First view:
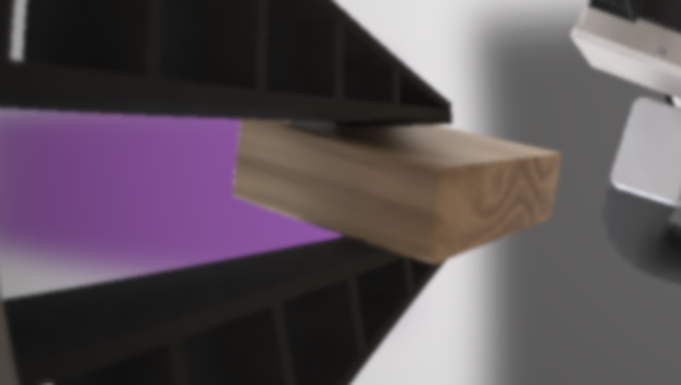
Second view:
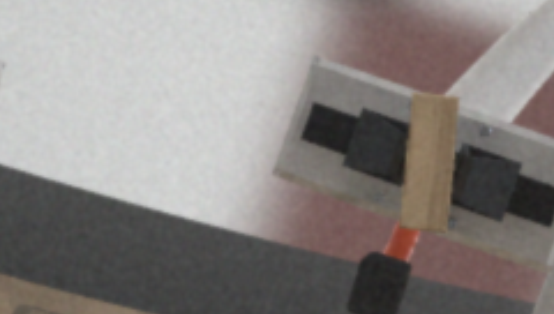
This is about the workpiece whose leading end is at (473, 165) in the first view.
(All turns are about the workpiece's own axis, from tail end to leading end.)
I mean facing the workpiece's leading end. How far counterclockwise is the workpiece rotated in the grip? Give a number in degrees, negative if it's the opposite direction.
13.8
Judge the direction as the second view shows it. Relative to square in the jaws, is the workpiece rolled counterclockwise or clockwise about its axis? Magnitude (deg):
13.8° counterclockwise
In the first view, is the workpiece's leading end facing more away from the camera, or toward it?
away
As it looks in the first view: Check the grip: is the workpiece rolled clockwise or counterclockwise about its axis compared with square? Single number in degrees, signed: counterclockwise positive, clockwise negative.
-13.8
